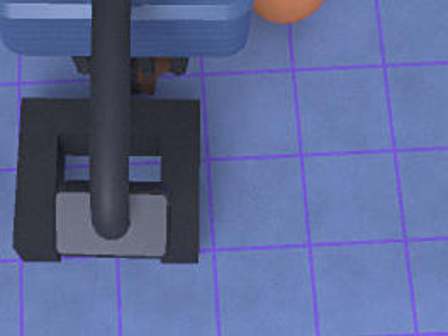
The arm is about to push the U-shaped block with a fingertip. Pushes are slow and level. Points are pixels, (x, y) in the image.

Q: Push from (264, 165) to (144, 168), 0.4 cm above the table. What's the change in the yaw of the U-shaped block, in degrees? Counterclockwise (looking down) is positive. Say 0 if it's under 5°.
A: 0
